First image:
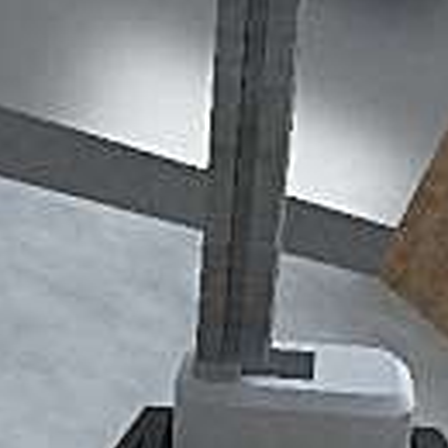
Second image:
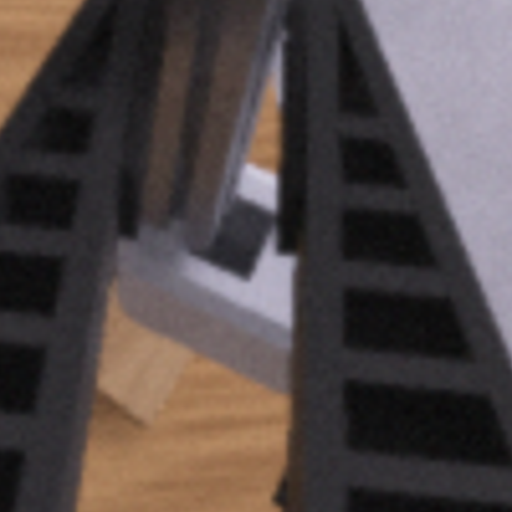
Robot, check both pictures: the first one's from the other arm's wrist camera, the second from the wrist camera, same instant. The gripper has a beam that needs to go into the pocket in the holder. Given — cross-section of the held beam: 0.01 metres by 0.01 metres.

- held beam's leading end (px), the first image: (234, 352)
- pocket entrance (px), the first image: (277, 362)
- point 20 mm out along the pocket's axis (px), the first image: (286, 229)
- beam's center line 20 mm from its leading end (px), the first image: (245, 218)
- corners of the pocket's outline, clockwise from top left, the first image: (243, 346), (315, 351), (314, 380), (237, 375)
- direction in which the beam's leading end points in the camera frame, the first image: [-0.08, 0.91, 0.41]
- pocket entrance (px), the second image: (229, 231)
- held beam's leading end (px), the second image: (189, 206)
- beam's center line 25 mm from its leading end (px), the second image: (201, 144)
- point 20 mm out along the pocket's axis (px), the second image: (238, 183)
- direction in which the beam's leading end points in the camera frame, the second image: [-0.04, 0.48, 0.87]
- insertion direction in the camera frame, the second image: [-0.02, 0.49, 0.87]
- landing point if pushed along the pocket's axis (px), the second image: (188, 209)
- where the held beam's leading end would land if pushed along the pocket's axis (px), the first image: (234, 358)

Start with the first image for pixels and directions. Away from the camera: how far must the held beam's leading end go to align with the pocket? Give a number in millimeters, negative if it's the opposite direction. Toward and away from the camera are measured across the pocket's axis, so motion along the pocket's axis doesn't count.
-0.7

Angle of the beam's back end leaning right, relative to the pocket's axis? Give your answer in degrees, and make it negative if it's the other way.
2

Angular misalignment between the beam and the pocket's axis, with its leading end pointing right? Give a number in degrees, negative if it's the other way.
-2

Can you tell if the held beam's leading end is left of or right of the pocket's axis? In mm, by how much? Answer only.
6.3 mm left

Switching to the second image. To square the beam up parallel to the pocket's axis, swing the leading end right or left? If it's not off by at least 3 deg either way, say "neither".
neither

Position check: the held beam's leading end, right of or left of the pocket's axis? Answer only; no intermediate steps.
left
